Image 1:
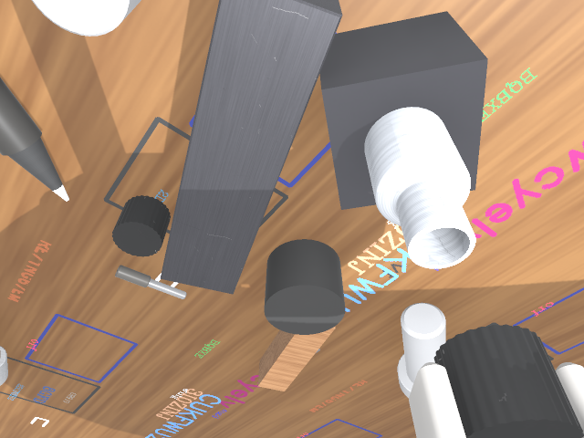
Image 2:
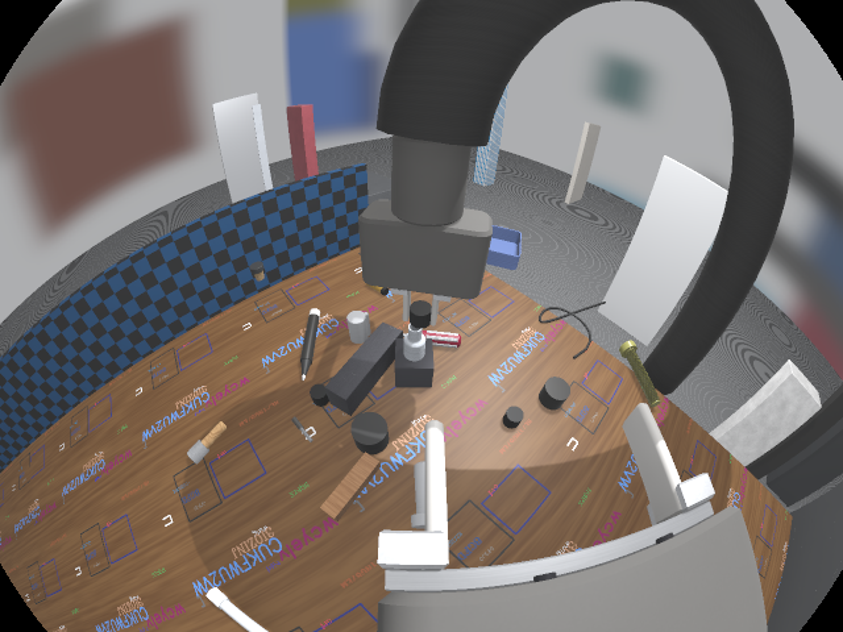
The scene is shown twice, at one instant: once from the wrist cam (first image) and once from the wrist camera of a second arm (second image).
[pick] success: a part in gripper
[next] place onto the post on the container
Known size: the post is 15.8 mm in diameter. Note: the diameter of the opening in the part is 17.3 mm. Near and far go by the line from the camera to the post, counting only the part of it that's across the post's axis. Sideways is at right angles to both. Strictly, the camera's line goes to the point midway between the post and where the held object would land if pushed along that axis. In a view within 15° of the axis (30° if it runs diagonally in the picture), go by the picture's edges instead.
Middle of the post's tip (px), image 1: [441, 247]
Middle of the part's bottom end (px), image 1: [486, 353]
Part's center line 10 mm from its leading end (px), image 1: [502, 398]
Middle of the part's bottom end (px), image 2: [420, 320]
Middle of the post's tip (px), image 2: [415, 326]
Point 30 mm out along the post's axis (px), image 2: [416, 306]
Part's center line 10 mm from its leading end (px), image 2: [420, 314]
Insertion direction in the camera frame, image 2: [-0.05, 0.70, 0.71]
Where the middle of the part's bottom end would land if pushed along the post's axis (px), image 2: [419, 335]
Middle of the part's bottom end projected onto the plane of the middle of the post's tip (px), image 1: [458, 278]

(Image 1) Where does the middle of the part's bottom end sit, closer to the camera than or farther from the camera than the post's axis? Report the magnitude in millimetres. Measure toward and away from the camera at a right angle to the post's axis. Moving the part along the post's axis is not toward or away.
13 mm farther

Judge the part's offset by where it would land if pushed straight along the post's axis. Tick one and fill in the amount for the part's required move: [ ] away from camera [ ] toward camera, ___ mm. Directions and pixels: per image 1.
Toward camera, 13 mm

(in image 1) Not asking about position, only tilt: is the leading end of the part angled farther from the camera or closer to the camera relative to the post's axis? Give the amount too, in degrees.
1° closer

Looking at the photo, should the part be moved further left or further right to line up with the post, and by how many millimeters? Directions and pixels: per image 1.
Further left, 1 mm

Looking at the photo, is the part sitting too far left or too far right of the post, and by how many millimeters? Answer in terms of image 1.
Too far right, 1 mm

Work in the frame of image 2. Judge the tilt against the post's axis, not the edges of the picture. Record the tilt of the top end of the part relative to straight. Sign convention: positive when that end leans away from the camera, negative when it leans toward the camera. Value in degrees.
-2°

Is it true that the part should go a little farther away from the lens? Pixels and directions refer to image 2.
Yes

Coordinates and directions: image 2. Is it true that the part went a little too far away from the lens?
No
